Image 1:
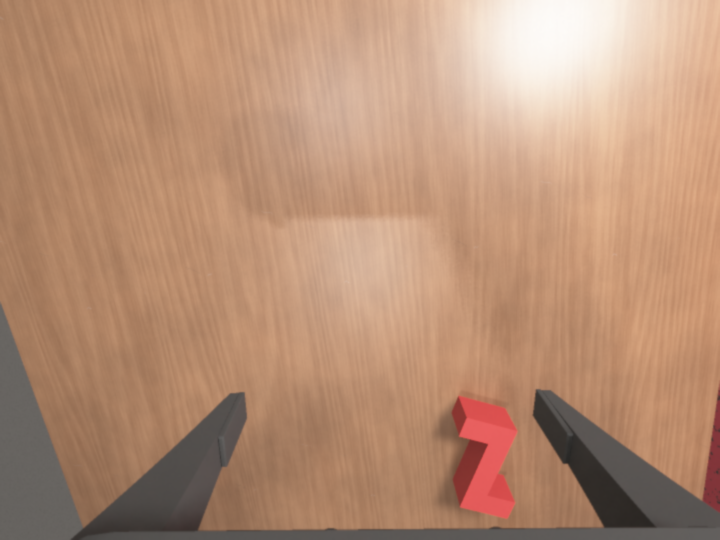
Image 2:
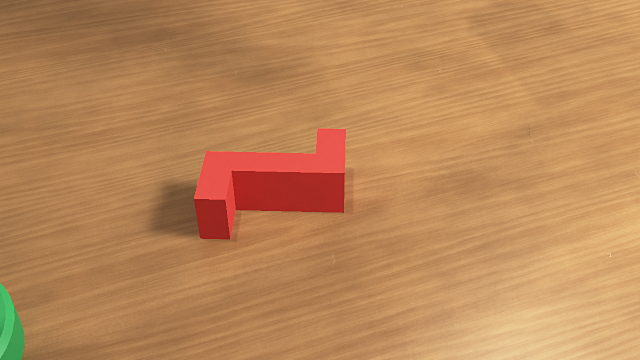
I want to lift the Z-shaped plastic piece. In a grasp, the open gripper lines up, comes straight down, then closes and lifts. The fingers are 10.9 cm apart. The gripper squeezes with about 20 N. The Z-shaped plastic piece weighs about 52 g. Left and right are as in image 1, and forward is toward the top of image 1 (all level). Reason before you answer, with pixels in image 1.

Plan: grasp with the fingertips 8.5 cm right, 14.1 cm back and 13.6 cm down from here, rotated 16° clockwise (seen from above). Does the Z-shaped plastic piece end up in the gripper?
Open fingertips: (416, 444) and (550, 475)
Their height above the table: 1.9 cm
Way in: clear.
The fingers overlap it by 1.0 cm from their tips.
Width at the pads: 1.6 cm
Once gripped, the pads press on it head-on.
Weight: about 52 g
Center of mass: (482, 456), 0.1 cm horizontally from the middle of where it's gripped
The pads can hold that.
Answer: Yes.
